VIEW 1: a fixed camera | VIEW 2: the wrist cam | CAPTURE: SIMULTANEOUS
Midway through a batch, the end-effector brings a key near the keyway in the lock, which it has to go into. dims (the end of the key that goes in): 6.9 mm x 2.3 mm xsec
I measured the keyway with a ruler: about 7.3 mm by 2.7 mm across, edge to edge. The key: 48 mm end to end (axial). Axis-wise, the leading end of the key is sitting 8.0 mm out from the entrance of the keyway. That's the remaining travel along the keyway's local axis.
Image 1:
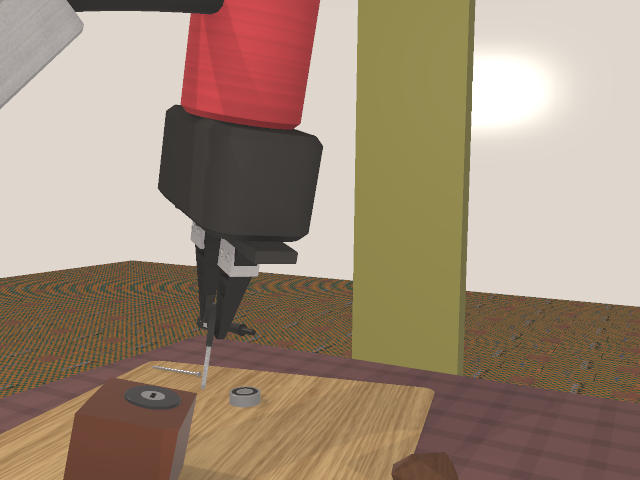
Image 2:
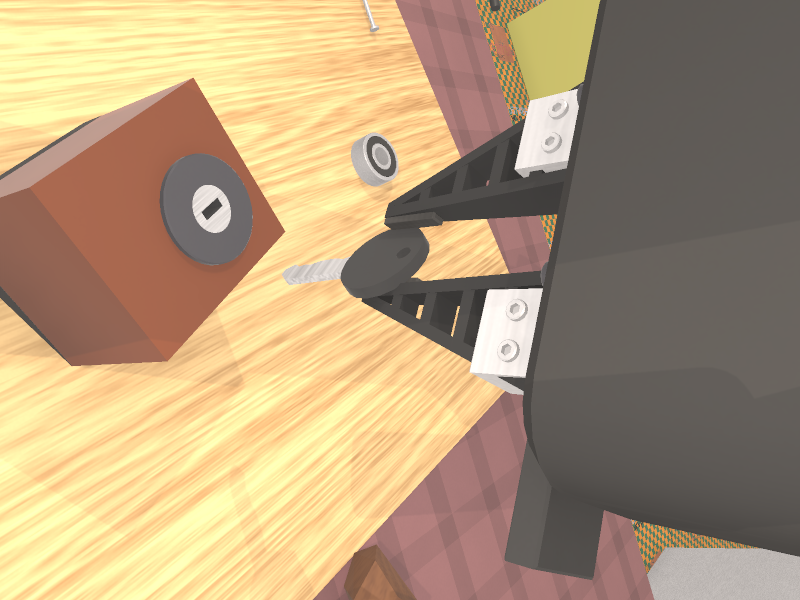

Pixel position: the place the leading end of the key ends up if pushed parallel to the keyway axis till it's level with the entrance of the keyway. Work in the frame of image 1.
(200, 402)
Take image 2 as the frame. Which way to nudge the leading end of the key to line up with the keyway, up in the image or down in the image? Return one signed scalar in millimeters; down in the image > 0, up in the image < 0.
-21.3
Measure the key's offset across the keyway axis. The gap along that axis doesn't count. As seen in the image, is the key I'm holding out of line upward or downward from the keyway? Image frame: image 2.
downward
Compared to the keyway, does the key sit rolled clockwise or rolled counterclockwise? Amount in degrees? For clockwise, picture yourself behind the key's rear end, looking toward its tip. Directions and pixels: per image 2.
counterclockwise, 5°
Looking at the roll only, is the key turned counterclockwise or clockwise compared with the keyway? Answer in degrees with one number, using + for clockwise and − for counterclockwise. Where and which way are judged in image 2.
-5
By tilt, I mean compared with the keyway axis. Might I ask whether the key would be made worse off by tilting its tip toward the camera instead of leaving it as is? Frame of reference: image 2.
No
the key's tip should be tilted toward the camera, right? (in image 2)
yes
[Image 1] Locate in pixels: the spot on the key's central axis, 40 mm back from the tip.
(213, 318)
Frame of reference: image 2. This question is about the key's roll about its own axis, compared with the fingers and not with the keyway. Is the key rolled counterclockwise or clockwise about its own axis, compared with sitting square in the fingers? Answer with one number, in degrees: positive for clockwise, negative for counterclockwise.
24
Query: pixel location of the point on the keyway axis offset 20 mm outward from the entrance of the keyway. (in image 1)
(159, 359)
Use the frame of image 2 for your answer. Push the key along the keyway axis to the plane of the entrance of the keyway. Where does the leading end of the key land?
(265, 277)
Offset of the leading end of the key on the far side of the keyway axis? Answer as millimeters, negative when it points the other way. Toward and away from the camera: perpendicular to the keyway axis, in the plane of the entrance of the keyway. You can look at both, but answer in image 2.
14.1
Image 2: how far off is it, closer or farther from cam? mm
farther, 14.1 mm
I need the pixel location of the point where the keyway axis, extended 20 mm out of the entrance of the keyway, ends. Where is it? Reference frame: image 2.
(265, 196)
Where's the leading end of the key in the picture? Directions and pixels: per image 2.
(285, 274)
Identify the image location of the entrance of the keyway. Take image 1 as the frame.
(153, 395)
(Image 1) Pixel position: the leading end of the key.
(203, 388)
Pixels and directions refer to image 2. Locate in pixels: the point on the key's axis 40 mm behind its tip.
(395, 259)
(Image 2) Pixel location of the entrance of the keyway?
(212, 208)
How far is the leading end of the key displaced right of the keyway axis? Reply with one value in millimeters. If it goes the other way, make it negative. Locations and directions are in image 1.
25.6
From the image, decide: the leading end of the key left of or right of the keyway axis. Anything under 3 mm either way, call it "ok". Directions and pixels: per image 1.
right
